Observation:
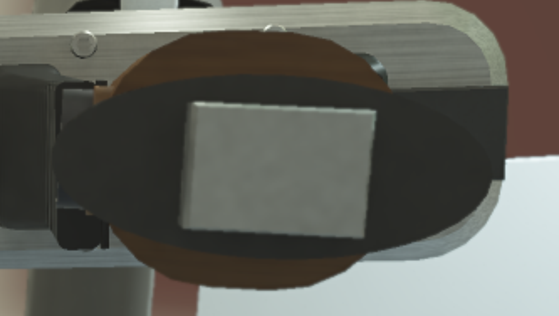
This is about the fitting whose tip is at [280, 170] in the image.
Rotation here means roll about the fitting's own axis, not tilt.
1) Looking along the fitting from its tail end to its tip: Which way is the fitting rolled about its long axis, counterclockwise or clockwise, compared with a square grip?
Counterclockwise
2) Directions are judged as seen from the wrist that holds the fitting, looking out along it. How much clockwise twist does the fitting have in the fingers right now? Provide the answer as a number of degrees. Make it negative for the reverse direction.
-4.3
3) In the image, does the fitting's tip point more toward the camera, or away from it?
Toward
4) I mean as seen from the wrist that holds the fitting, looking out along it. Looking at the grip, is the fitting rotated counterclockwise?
Yes
